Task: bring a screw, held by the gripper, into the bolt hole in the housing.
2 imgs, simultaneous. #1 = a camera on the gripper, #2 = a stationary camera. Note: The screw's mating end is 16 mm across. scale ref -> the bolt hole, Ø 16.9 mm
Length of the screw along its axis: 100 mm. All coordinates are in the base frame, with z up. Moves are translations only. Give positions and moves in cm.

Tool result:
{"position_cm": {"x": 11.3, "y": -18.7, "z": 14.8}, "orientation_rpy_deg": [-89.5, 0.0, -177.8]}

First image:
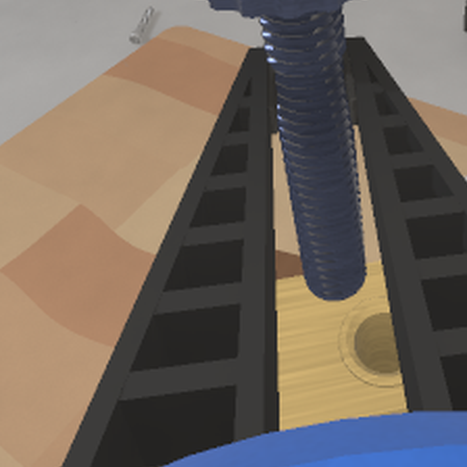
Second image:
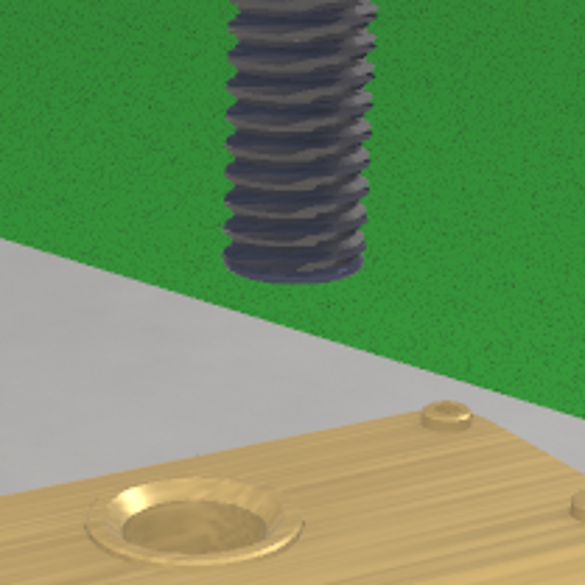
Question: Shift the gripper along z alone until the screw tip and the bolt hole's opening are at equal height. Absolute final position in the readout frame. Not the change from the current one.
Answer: {"x": 11.3, "y": -18.7, "z": 12.0}
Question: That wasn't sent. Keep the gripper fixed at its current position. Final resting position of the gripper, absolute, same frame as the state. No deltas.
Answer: {"x": 11.3, "y": -18.7, "z": 14.8}
